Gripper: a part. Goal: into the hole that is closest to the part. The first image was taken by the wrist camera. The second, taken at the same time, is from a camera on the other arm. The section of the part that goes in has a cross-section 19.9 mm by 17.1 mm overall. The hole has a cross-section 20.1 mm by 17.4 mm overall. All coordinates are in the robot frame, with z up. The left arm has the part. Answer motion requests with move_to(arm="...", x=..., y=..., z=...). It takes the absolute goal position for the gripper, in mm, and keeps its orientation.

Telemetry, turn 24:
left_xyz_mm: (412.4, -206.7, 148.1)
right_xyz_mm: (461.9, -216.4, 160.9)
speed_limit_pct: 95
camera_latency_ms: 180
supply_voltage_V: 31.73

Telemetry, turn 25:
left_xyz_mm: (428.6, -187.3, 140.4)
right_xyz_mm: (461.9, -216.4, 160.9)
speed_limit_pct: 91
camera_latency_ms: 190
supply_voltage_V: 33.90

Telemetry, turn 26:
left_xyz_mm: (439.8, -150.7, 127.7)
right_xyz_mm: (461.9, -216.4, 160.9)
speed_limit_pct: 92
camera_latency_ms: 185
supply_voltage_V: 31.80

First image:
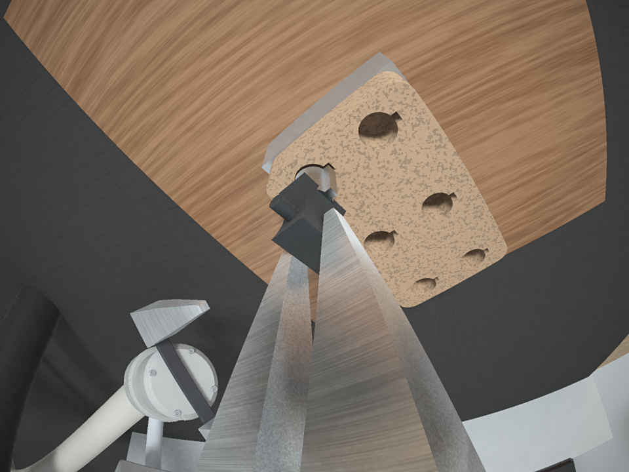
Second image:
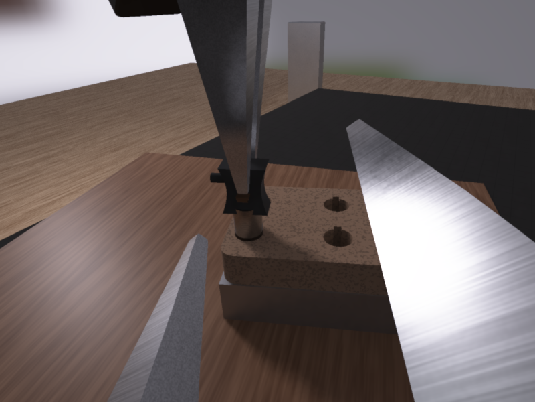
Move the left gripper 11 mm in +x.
move_to(arm="left", x=450.8, y=-150.7, z=127.7)
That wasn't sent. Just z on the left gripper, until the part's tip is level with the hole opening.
move_to(arm="left", x=439.8, y=-150.7, z=126.0)
